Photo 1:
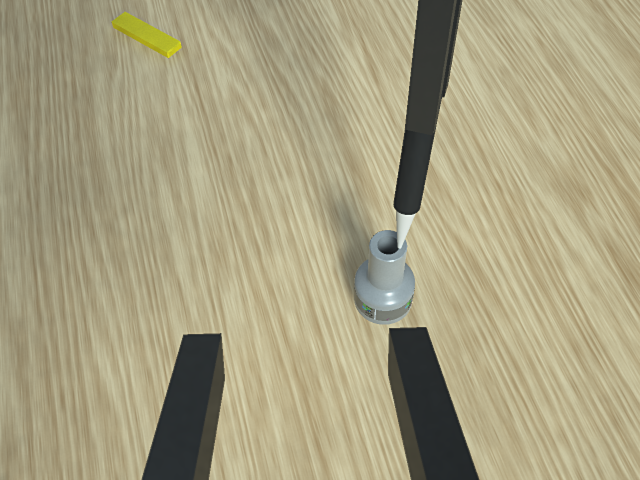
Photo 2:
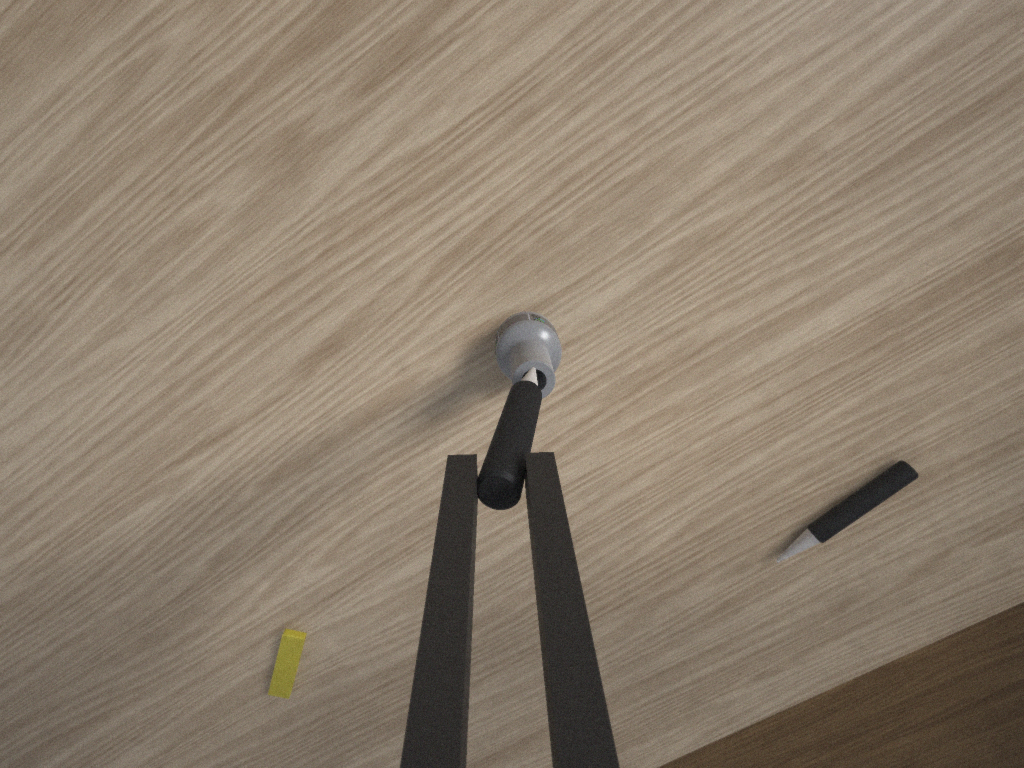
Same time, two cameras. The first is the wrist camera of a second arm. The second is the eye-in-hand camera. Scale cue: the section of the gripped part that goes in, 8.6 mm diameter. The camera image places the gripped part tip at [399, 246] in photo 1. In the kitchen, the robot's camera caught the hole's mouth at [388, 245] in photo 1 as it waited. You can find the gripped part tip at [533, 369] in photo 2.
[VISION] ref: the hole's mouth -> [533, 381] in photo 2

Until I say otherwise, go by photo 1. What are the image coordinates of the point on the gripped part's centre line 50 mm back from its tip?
[415, 155]

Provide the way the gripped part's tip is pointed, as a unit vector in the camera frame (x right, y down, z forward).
[-0.03, 0.68, 0.74]

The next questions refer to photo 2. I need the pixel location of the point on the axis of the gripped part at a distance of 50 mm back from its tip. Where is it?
[515, 432]

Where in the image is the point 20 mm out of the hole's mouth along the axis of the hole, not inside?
[538, 404]

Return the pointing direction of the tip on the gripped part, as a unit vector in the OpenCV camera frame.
[0.14, -0.37, 0.92]

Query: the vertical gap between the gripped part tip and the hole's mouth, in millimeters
0 mm

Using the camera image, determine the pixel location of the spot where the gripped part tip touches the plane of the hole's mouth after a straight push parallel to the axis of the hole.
[533, 369]

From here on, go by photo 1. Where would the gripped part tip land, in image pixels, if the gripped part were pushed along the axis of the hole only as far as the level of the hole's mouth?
[399, 247]

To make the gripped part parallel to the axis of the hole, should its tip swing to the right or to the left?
right

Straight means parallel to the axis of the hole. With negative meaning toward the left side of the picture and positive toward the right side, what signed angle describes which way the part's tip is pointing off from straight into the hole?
-2°

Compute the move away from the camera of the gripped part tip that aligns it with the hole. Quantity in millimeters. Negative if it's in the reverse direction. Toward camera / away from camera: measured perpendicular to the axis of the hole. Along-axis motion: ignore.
0

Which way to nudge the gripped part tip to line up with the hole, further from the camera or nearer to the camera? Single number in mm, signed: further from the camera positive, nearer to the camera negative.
0

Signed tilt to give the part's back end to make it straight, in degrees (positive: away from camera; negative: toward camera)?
-10°

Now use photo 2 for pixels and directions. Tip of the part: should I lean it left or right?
Left.

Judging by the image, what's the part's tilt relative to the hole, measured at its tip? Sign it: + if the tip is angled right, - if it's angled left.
9°
